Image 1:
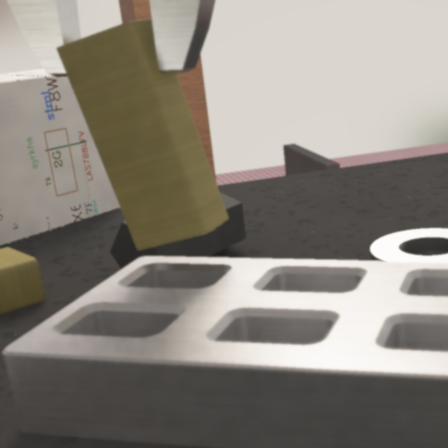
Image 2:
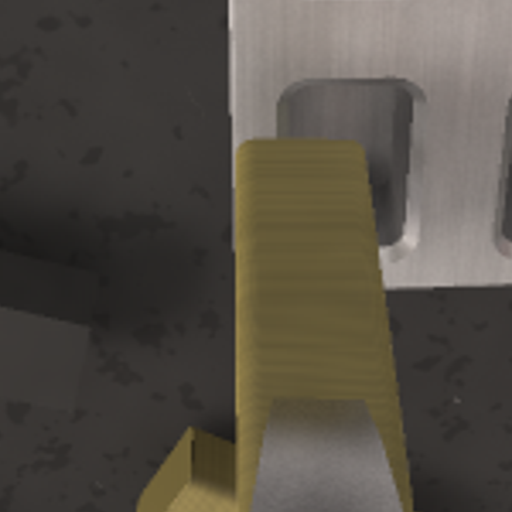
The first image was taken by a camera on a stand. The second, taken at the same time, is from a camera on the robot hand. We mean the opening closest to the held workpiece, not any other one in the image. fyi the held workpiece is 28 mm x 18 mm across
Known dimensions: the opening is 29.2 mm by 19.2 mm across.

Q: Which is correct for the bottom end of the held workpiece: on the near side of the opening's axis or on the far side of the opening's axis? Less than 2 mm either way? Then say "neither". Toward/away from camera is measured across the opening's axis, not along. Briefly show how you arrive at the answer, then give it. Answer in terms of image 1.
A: Image 1: tip at (183, 234), opening at (175, 275)
Image 2: tip at (297, 211), opening at (350, 175)
Let g be the gap along the axis, d the offset away from image 1's camera, and s the offset to the right in image 1
s ≈ 4.3 mm
In image 1 it looks 13.0 mm out along the axis: 0.95 g + 0.32 d = 13.0
In image 2 it looks -8.6 mm across the axis (right is positive): -0.96 d - 0.28 s = -8.6
Solving: g = 11.1 mm, d = 7.7 mm
Final answer: Far side
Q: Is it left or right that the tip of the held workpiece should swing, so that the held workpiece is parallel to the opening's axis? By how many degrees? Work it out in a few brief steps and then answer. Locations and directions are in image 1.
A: Tip at (183, 234)
50 mm back along its center line: (126, 84)
If it were straight, that would be at (161, 78)
The difference has a component of 36.2 px left
At about 3.35 px/mm, that's 36.2 / 3.35 = 10.8 mm
Its back end leans asin(10.8 / 50) = 12° that way, so its tip points right
Final answer: Left, 12 degrees
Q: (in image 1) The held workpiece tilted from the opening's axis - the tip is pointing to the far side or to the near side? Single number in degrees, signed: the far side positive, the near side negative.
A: -7
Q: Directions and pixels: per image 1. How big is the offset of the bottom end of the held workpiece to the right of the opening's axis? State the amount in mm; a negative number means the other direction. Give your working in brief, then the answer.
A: Tip at (183, 234), opening at (175, 275)
Gap along the axis ≈ 11.1 mm
Pushed straight in, it lands at (188, 265)
Its miss has a component of 13.5 px right
Scale that way ≈ 3.12 px/mm
Offset = 13.5 / 3.12 = 4.3 mm
Final answer: 4.3
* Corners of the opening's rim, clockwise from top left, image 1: (119, 284), (148, 264), (229, 266), (205, 286)
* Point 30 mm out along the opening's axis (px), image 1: (162, 184)
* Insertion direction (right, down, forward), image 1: [0.05, 0.94, 0.35]
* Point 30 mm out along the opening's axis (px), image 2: (370, 284)
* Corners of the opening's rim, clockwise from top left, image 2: (289, 90), (416, 89), (405, 253), (288, 255)
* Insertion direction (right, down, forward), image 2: [-0.06, -0.47, 0.88]
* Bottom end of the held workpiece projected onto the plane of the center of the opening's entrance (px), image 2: (293, 175)
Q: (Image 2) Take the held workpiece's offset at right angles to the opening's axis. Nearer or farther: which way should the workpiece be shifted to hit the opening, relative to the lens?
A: Farther
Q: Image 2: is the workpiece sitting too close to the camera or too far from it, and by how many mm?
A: too close to the camera, 1.5 mm
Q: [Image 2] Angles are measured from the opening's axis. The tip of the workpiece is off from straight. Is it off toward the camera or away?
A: toward
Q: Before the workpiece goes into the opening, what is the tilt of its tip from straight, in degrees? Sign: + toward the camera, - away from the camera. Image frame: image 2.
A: +14°
